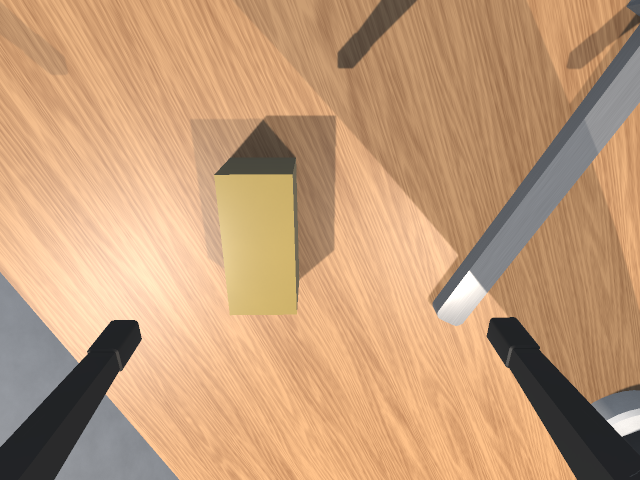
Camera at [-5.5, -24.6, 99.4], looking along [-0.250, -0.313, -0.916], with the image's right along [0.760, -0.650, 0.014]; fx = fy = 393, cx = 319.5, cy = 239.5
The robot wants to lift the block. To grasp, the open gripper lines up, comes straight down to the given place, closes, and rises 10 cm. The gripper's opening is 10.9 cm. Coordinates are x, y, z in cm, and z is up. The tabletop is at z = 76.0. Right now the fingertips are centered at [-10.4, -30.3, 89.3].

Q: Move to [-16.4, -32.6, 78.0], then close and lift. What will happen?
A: It's held firmly, and lifts cleanly.
